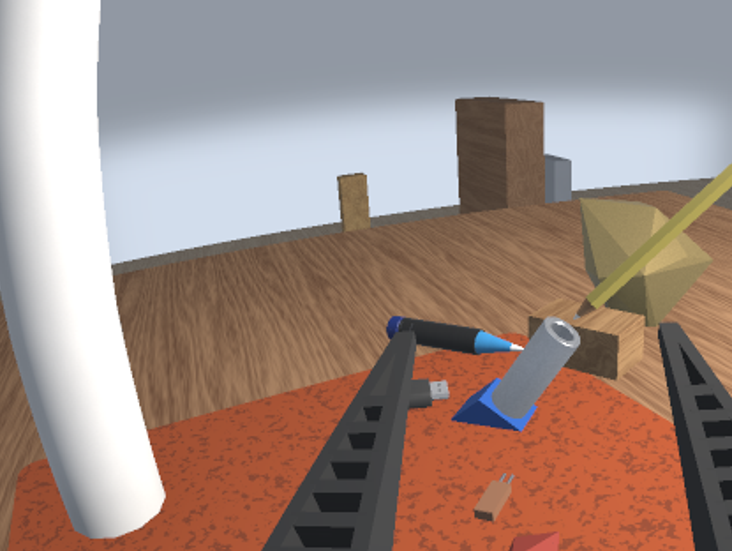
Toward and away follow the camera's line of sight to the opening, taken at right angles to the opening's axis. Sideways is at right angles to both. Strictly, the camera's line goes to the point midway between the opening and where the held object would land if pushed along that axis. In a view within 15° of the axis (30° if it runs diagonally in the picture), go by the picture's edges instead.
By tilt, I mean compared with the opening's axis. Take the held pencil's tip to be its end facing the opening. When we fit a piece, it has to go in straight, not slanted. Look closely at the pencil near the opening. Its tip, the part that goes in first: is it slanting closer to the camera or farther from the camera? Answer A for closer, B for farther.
A

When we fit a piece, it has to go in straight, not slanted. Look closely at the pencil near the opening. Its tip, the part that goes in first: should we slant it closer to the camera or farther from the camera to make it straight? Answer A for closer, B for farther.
B

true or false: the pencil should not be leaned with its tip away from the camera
false

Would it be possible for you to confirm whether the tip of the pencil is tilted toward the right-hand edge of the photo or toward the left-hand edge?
It is tilted toward the left-hand edge.

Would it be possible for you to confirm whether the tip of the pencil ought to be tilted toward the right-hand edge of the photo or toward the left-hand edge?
It ought to be tilted toward the right-hand edge.
